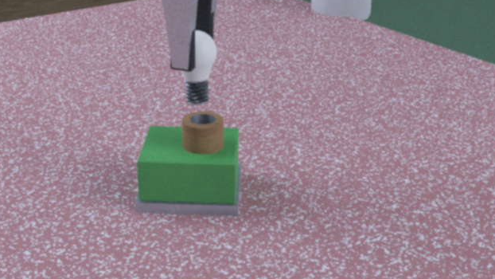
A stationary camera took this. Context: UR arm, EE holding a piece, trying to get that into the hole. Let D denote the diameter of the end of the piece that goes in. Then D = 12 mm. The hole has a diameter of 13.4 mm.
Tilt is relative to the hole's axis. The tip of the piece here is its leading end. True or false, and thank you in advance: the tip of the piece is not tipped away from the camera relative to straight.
True

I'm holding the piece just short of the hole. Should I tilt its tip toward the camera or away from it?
Away from the camera.

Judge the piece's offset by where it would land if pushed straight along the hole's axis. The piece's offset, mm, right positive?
-2.4 mm

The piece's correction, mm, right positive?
2.4 mm

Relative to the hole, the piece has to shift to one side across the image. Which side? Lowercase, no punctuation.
right
